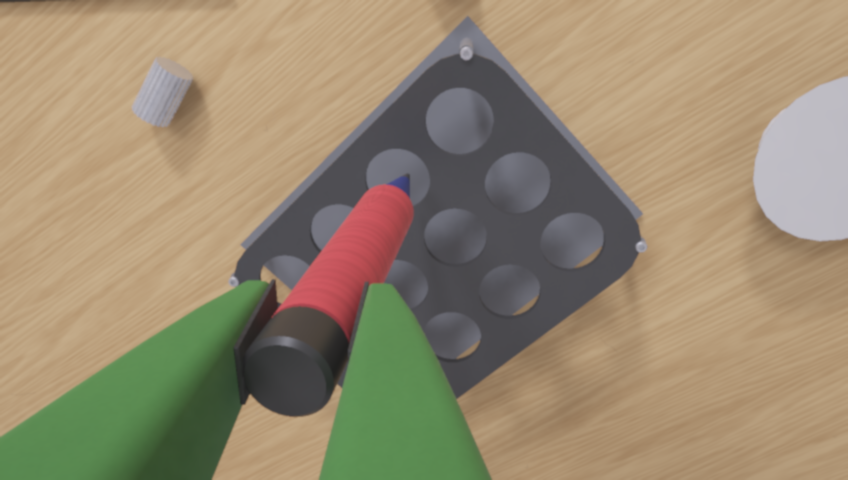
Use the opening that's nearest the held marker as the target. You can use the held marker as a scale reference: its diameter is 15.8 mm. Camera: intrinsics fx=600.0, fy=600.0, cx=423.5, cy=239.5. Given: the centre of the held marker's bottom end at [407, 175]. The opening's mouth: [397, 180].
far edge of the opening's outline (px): [387, 209]
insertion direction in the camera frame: [0.07, -0.39, 0.92]
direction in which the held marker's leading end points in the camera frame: [0.14, -0.38, 0.91]
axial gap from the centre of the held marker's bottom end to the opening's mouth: 10 mm
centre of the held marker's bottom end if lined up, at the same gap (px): [394, 188]
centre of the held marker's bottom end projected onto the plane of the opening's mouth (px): [410, 167]
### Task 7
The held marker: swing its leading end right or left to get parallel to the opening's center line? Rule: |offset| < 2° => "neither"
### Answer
left
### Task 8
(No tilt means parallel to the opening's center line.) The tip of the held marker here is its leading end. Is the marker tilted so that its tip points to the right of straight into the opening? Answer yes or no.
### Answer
yes
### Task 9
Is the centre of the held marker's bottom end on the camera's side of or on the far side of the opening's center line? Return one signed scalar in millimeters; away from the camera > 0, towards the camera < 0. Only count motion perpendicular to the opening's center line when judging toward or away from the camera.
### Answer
-6
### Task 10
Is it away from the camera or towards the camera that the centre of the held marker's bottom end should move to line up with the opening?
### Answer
away
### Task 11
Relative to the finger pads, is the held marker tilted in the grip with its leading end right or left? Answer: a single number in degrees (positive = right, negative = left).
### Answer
7
